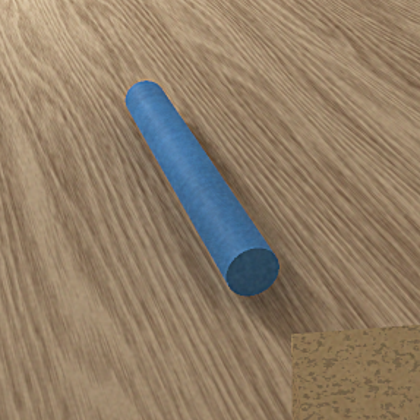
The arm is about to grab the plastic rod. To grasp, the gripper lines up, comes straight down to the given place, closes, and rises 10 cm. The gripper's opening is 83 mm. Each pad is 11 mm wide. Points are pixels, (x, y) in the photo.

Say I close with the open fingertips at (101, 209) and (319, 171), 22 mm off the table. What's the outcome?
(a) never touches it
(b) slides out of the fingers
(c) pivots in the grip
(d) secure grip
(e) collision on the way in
a
